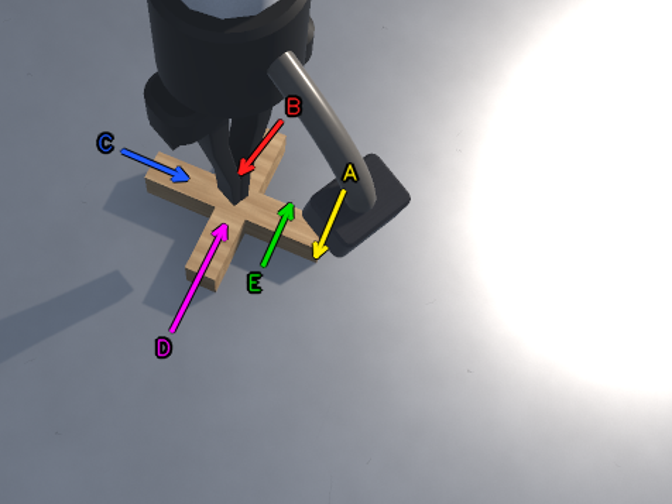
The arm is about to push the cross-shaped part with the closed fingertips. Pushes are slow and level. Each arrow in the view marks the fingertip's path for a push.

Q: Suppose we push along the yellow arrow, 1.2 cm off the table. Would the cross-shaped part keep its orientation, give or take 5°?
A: No
